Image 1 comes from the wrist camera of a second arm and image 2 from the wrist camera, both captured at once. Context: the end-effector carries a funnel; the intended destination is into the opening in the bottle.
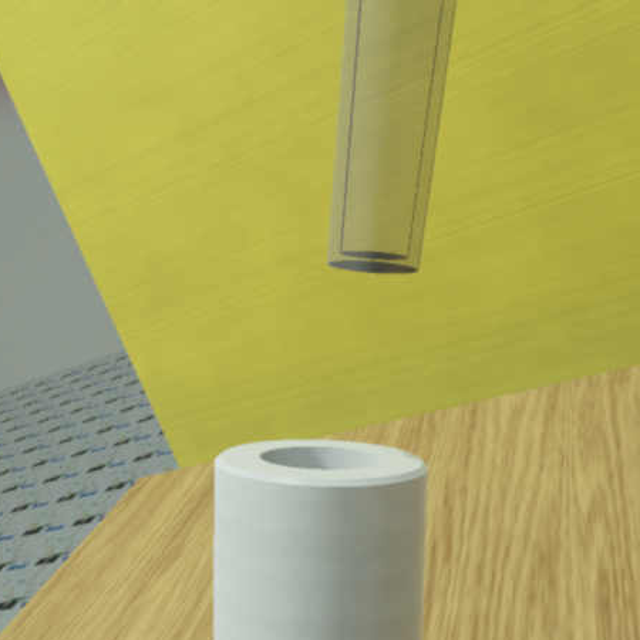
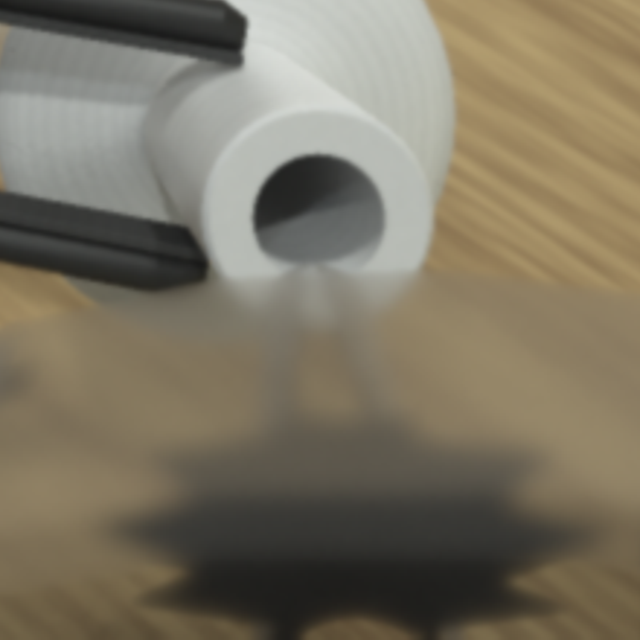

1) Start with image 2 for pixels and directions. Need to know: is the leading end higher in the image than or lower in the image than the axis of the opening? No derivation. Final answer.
lower
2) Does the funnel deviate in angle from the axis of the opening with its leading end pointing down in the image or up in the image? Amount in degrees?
up, 0.9 degrees
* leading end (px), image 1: [372, 266]
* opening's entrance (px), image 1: [319, 457]
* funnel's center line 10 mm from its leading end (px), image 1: [388, 114]
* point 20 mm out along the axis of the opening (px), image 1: [324, 180]
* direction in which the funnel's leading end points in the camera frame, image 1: [-0.04, 0.96, 0.28]
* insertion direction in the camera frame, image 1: [0.00, 0.99, 0.11]
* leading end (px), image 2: [317, 315]
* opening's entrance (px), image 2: [318, 218]
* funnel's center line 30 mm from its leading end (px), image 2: [343, 530]
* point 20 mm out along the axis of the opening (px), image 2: [399, 304]
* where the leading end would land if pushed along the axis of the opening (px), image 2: [271, 255]
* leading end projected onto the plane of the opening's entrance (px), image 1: [367, 464]
